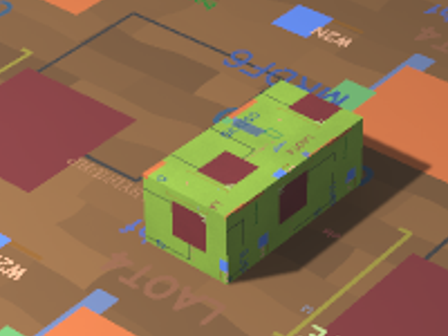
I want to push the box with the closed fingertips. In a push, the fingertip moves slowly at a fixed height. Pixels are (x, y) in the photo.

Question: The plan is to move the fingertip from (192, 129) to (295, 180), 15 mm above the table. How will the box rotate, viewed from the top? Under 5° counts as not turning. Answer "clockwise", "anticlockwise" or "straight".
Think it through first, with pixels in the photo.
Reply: In the photo, it goes mostly right.
The center of mass is at (255, 178). Projected to the push's height, it's at (255, 184).
The push's line passes above the center of mass.
Pushing right, above the center of mass, turns it clockwise.
Answer: clockwise
